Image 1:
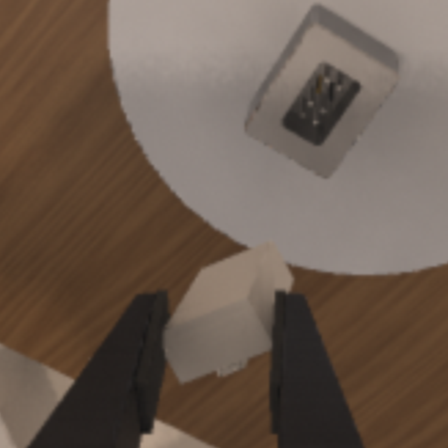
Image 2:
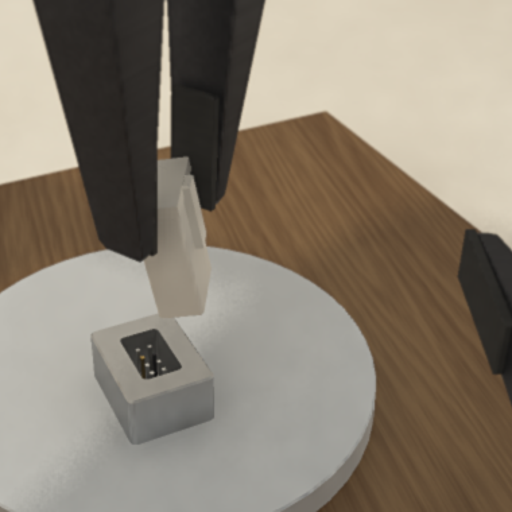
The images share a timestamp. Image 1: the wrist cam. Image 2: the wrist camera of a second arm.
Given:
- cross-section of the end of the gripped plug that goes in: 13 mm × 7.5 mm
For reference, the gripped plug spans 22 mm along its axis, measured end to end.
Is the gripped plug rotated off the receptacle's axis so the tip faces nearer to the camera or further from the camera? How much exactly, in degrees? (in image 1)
Further, 7°
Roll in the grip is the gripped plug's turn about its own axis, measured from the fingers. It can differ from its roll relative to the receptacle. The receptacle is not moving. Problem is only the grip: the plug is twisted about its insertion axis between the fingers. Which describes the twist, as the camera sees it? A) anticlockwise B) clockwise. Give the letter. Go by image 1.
A
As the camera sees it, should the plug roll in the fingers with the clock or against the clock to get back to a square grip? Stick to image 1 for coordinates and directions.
with the clock
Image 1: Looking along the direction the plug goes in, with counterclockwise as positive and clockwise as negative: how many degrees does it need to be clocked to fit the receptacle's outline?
31°
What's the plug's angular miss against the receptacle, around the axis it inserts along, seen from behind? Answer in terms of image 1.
31 degrees clockwise
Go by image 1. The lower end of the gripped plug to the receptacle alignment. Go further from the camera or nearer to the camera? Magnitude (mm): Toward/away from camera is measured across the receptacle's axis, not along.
Nearer, 17.6 mm
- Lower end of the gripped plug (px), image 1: (247, 275)
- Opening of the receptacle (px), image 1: (320, 105)
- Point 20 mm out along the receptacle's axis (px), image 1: (316, 156)
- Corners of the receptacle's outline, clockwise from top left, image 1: (321, 59), (363, 85), (319, 148), (278, 124)
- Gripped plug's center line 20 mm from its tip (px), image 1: (216, 335)
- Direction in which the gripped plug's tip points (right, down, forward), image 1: [0.14, -0.38, 0.91]
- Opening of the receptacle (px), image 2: (150, 353)
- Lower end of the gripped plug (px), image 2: (186, 292)
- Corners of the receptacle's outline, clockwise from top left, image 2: (118, 338), (156, 327), (183, 368), (143, 380)
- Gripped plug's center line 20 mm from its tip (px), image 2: (160, 192)
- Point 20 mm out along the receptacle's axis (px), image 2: (145, 269)
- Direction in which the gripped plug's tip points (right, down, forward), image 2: [0.19, 0.84, 0.51]
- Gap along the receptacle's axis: 27.7 mm
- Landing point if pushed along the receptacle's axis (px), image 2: (190, 416)
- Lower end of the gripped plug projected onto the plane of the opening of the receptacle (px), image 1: (261, 191)
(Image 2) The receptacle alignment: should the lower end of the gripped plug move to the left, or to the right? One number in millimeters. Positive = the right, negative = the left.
-6.9
